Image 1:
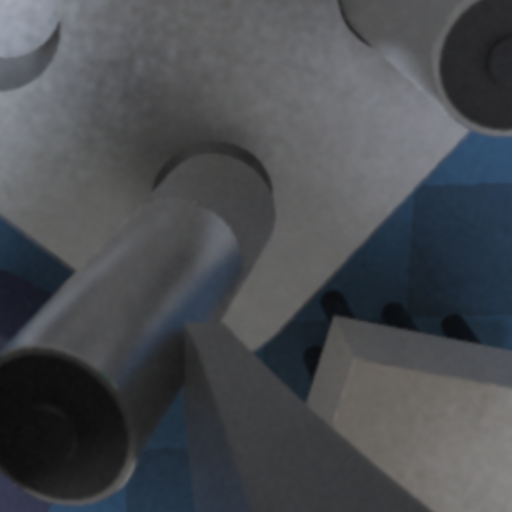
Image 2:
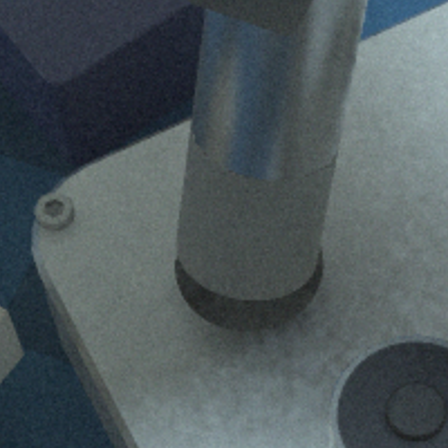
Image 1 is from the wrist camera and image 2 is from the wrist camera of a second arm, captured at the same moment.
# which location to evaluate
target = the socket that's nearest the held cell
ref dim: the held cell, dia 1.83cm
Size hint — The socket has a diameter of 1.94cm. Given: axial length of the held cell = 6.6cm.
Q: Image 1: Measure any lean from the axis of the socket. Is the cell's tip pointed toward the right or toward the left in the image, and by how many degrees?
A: Toward the right, 21°
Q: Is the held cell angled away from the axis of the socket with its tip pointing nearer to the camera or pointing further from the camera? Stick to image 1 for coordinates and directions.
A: Further
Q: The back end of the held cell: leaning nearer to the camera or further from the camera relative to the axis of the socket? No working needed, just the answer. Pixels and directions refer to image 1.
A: Nearer
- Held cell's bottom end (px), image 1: (217, 209)
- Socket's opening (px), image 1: (212, 199)
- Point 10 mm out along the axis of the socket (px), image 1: (220, 223)
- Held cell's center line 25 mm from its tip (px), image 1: (169, 272)
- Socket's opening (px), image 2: (249, 263)
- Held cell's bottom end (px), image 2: (246, 252)
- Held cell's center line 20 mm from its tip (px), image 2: (265, 134)
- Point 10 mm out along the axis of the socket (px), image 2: (245, 229)
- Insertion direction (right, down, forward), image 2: [0.01, 0.42, 0.91]
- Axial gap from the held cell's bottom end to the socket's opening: 4 mm
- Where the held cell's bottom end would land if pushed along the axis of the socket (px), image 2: (248, 266)
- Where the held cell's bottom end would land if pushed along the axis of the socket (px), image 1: (214, 199)
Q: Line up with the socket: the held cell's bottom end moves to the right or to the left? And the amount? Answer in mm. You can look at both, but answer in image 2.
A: 0 mm
